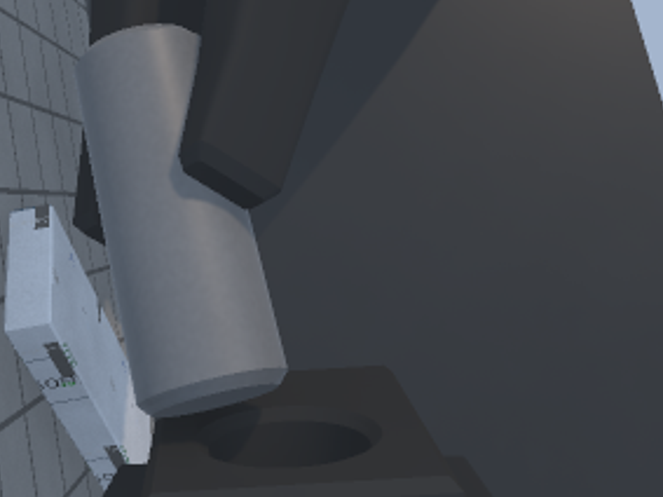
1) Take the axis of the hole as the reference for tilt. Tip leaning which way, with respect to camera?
Toward the camera.
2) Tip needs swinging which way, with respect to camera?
Away from the camera.
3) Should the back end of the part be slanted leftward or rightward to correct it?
It should be slanted rightward.
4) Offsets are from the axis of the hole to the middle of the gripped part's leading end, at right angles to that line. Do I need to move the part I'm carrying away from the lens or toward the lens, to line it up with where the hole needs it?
I need to move it toward the lens.
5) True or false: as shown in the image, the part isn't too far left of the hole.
False
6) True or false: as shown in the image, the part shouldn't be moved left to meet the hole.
True
